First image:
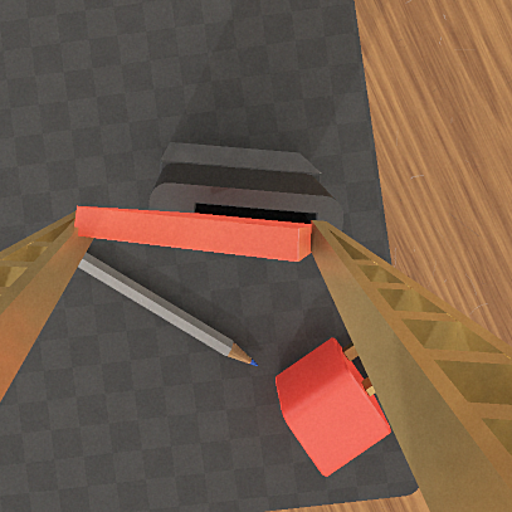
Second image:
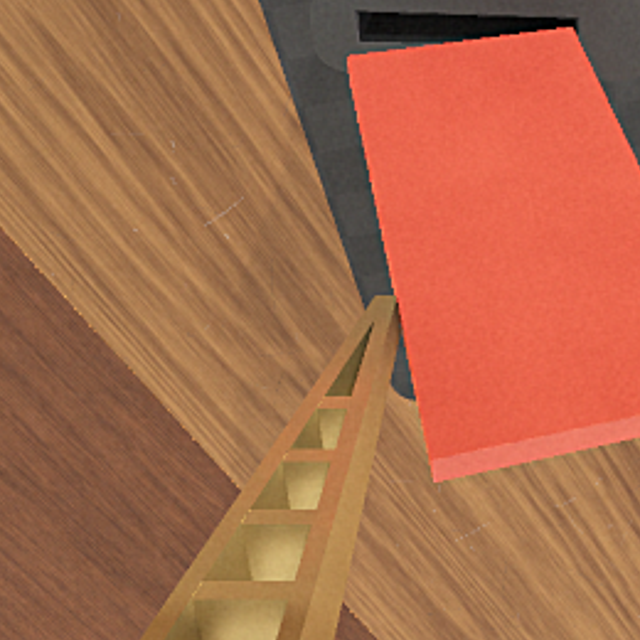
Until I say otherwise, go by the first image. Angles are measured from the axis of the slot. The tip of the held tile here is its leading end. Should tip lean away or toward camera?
toward

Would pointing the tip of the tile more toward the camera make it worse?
No

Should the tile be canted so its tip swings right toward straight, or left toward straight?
Left

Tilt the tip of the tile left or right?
Left

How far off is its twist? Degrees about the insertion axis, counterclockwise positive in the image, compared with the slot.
+2
